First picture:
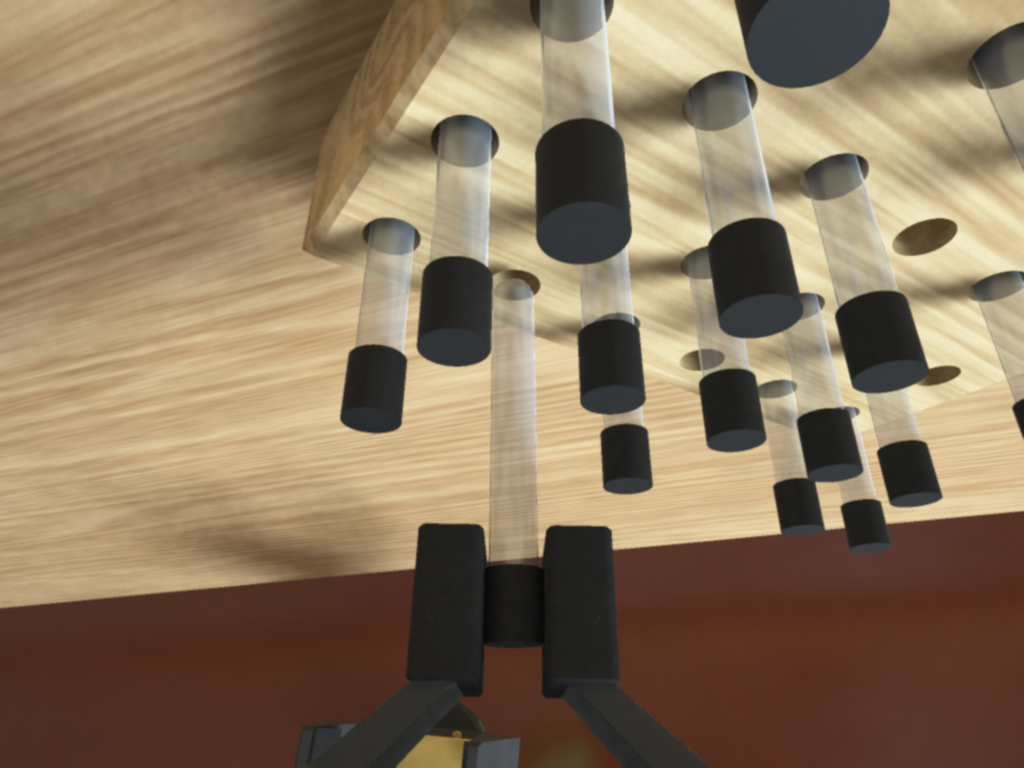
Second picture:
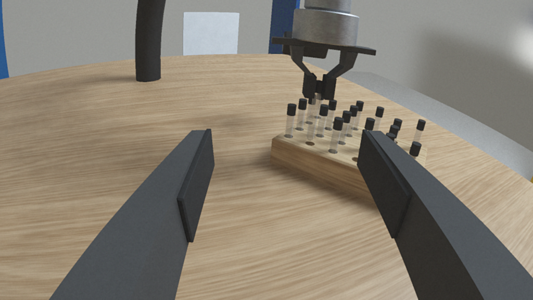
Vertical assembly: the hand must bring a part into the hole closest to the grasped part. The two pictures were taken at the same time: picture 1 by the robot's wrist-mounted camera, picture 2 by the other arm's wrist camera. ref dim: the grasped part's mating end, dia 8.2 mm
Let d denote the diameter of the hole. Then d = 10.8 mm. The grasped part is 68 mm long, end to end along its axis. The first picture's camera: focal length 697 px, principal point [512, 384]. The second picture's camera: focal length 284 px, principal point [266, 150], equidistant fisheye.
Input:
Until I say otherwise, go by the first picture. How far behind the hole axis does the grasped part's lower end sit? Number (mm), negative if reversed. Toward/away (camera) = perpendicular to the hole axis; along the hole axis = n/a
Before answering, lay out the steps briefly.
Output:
The first picture: leading end at [512, 282], hole at [514, 285]
The second picture: leading end at [309, 140], hole at [309, 143]
Let g be the gap along the axis, d the offset away from the first picture's camera, and s the offset to the right in the first picture
s ≈ -0.3 mm
In the first picture it looks -0.7 mm out along the axis: 0.81 g + 0.59 d = -0.7
In the second picture it looks 3.6 mm out along the axis: 0.9 g - 0.42 d + 0.09 s = 3.6
Solving: g = 2.1 mm, d = -4.1 mm
=> -4.1
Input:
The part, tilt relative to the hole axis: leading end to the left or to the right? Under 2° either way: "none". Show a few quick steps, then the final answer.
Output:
Leading end at [512, 282]
50 mm back along its center line: [513, 532]
If it were straight, that would be at [510, 529]
The difference has a component of 2.8 px to the right
At about 6.03 px/mm, that's 2.8 / 6.03 = 0.5 mm
Its back end leans asin(0.5 / 50) = 1° that way, so its leading end points to the left
=> none
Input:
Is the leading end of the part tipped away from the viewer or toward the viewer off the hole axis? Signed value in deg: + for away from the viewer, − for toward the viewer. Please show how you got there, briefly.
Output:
If it were straight, the part would be seen about 54° from end-on
It's seen about 56° from end-on
Its back end leans 56 - 54 = 2° away from the viewer, so its leading end points toward the viewer
=> -2
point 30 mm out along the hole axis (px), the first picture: [513, 418]
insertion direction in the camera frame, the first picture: [0.01, -0.88, 0.47]
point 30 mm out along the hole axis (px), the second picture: [313, 118]
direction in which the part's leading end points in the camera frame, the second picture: [-0.09, 0.86, 0.50]
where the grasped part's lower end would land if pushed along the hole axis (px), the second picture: [309, 141]
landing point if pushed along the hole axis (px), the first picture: [512, 273]
